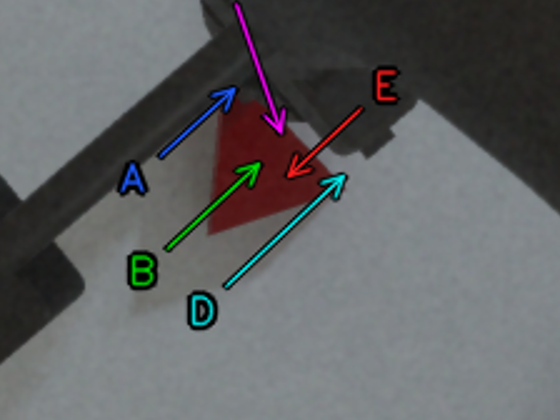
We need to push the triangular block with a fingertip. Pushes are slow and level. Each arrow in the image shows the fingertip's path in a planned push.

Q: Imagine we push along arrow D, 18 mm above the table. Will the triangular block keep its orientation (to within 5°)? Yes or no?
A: No
